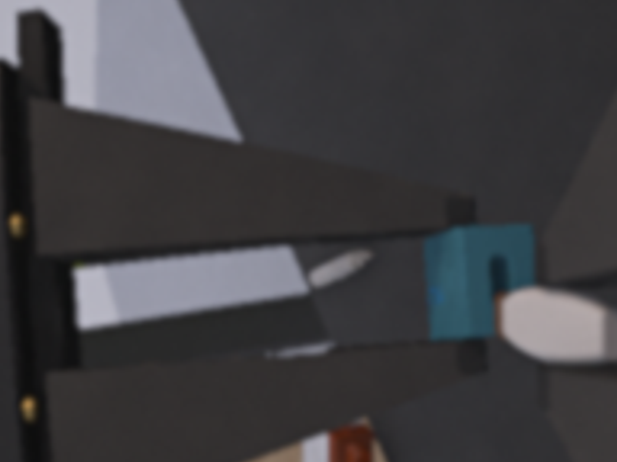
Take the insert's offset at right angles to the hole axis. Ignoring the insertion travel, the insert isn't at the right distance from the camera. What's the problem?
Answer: It's too close to the camera.
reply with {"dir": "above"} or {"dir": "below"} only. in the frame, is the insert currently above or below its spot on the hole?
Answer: {"dir": "below"}
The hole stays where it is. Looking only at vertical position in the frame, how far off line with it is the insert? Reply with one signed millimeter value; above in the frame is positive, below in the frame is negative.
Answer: -6.1 mm
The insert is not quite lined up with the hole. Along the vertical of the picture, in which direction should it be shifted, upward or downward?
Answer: Upward
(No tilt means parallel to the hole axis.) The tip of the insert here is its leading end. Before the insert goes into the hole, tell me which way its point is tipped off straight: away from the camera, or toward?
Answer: Away
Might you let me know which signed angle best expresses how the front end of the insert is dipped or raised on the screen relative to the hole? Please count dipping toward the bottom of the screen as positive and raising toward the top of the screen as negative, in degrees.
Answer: -4°
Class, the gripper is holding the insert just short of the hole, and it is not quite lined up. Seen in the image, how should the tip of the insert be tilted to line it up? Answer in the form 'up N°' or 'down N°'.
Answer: down 4°
